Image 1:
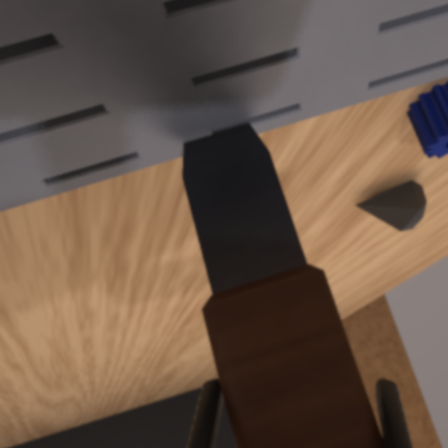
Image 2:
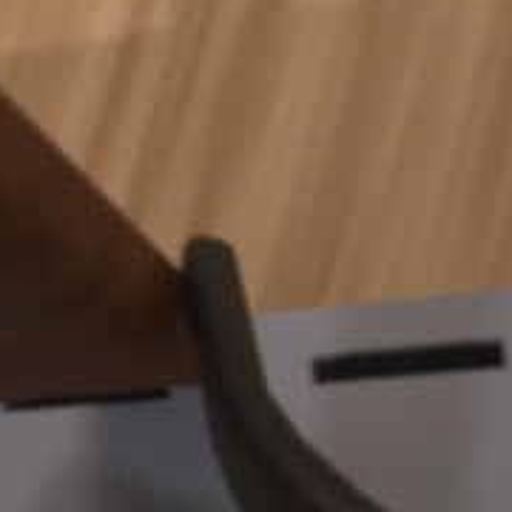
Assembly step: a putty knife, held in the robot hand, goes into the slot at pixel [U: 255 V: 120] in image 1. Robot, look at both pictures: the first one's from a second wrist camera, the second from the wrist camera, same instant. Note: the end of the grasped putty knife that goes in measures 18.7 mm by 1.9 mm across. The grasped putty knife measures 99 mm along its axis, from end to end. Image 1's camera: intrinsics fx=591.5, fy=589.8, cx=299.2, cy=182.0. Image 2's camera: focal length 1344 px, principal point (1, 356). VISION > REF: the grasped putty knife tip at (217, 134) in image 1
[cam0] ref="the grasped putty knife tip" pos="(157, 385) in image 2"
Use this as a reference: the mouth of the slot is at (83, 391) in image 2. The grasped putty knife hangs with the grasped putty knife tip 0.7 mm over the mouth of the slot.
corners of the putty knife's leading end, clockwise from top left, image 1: (183, 142), (249, 123), (250, 125), (184, 145)
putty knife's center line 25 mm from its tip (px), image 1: (248, 239)
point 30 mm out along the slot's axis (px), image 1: (299, 249)
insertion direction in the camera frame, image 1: [-0.31, -0.89, 0.33]
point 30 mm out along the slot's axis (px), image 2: (2, 331)
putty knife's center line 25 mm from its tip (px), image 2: (106, 359)
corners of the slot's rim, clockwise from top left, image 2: (2, 387), (167, 371), (168, 396), (2, 411)
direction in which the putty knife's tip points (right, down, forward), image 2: [0.30, 0.12, 0.94]
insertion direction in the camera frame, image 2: [0.31, 0.21, 0.93]
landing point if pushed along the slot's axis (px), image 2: (158, 387)
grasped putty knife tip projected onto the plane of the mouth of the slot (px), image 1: (216, 131)
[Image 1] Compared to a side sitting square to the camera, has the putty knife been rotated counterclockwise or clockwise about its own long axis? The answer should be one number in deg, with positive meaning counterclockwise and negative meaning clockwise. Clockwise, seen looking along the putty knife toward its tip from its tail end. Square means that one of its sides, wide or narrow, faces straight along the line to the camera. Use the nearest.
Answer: 1
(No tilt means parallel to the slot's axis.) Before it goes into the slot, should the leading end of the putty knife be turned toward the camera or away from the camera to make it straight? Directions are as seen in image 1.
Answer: toward
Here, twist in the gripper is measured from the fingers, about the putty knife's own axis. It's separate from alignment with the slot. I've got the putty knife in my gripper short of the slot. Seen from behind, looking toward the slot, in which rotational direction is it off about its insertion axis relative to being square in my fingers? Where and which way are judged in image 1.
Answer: Counter-clockwise
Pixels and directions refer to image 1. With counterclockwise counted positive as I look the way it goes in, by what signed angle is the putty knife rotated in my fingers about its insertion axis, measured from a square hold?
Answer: 3°
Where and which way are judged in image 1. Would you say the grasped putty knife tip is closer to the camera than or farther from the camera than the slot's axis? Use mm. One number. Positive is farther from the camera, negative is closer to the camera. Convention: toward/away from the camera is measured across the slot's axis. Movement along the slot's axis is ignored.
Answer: 0
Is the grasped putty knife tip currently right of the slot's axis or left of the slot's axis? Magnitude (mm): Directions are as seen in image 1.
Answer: 9 mm left
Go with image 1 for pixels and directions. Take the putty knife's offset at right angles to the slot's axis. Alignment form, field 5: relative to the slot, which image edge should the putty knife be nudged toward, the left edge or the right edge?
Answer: Right edge
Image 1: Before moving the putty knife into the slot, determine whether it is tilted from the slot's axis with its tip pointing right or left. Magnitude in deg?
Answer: 0°
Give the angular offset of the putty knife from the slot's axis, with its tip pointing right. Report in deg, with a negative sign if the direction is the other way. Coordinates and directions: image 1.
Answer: 0
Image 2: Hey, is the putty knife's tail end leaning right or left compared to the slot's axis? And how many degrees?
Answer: 0°
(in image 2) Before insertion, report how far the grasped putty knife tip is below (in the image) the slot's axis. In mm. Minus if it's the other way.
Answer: 0
